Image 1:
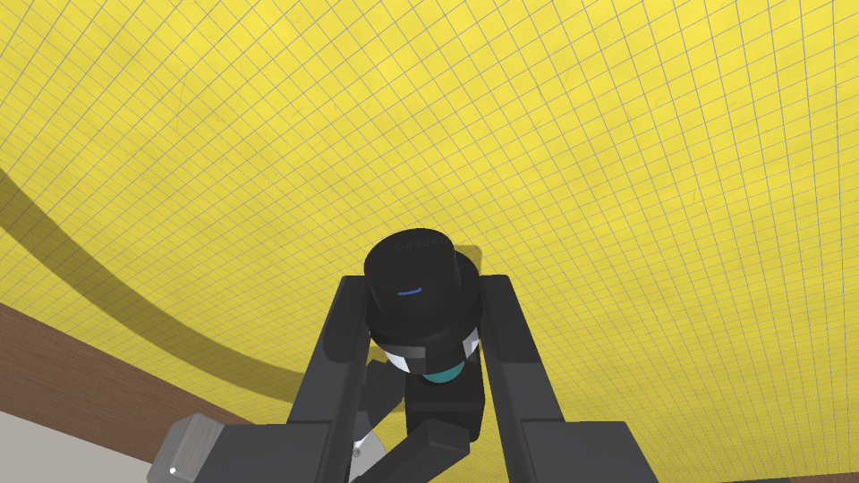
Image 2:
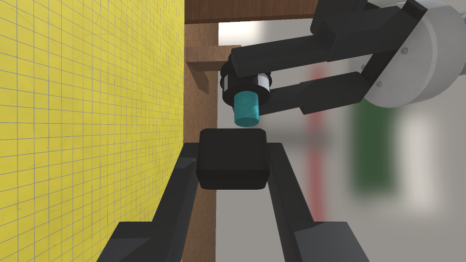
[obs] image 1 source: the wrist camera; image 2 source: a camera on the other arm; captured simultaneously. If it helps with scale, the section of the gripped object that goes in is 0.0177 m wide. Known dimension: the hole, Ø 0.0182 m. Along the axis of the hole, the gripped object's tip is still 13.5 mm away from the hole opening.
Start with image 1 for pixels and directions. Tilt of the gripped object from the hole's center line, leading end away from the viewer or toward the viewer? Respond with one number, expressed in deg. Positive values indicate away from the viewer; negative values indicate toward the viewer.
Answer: +1

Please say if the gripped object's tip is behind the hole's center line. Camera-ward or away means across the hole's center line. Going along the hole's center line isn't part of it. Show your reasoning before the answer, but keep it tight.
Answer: Image 1: leading end at x=441, y=362, hole at x=436, y=367
Image 2: leading end at x=246, y=122, hole at x=237, y=137
Let g be the gap along the axis, d the offset away from image 1's camera, and s the offset to the right in image 1
s ≈ 2.0 mm
In image 1 it looks 1.7 mm out along the axis: 0.55 g + 0.84 d - 0.01 s = 1.7
In image 2 it looks 10.5 mm out along the axis: 0.85 g - 0.02 d - 0.53 s = 10.5
Solving: g = 13.4 mm, d = -6.8 mm
Final answer: No

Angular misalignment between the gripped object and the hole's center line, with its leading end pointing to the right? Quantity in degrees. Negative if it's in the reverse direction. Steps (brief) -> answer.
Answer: Leading end at x=441, y=362
50 mm back along its center line: x=412, y=269
If it were straight, that would be at x=445, y=266
The difference has a component of 33.3 px to the left
At about 3.29 px/mm, that's 33.3 / 3.29 = 10.1 mm
Its back end leans asin(10.1 / 50) = 12° that way, so its leading end points to the right
Final answer: +12
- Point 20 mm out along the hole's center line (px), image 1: x=437, y=337
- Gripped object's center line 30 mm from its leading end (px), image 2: x=245, y=86
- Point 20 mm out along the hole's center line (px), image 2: x=237, y=113
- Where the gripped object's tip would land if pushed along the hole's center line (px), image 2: x=247, y=138
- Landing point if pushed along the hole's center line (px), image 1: x=441, y=382

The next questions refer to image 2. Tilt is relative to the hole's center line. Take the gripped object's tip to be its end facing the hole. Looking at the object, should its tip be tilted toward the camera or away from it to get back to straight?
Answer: toward

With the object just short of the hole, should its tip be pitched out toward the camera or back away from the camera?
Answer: Out toward the camera

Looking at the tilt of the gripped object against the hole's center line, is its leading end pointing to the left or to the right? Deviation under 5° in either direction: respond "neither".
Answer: neither
